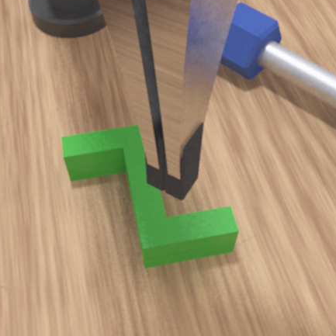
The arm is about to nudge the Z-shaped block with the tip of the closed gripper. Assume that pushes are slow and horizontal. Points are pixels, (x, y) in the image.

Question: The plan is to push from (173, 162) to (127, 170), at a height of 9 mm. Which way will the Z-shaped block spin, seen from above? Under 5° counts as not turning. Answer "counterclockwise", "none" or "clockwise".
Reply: counterclockwise

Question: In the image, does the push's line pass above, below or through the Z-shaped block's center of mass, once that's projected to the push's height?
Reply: Above it

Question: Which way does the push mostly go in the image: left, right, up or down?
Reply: left
